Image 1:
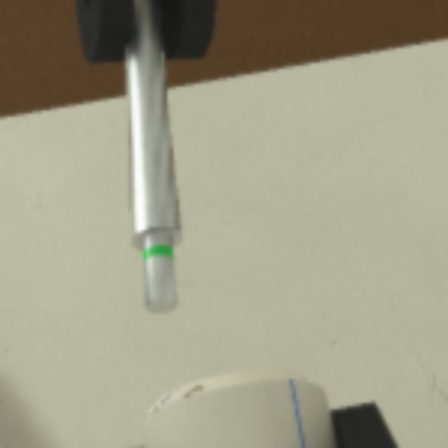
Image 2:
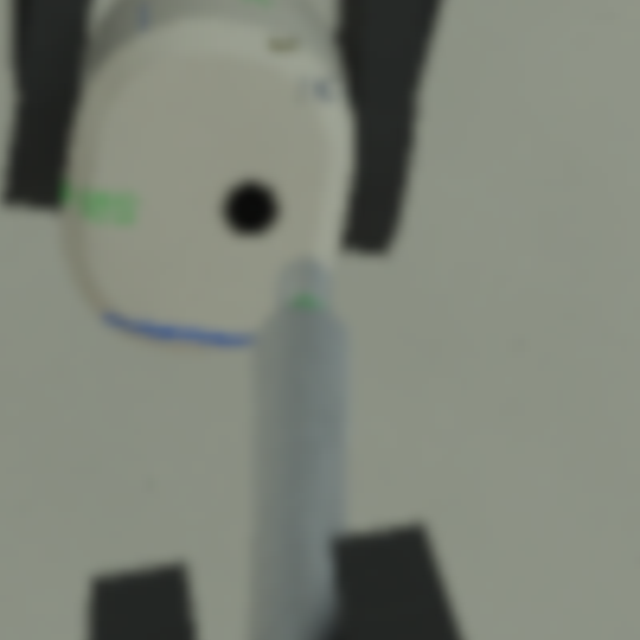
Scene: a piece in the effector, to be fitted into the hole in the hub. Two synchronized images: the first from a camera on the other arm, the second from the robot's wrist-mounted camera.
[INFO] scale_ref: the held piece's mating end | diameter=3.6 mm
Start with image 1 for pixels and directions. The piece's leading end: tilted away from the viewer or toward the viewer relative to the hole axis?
Toward
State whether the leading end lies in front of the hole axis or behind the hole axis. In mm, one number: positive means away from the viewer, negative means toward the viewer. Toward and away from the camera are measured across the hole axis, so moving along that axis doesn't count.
-0.1
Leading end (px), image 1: (161, 307)
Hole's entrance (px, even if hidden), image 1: (204, 410)
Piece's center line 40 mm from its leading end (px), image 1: (142, 31)
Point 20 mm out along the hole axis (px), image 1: (180, 234)
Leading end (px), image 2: (304, 282)
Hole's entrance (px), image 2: (250, 209)
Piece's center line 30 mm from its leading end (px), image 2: (299, 565)
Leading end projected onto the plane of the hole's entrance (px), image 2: (296, 212)
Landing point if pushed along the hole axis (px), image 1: (174, 416)
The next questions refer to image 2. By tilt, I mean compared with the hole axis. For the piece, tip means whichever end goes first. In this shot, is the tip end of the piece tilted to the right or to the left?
It's tilted to the right.
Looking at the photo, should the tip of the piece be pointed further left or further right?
It should be pointed further left.
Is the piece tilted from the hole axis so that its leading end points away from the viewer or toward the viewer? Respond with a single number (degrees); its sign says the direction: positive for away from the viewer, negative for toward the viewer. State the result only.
-4
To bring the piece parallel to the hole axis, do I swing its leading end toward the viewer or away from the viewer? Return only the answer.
Away
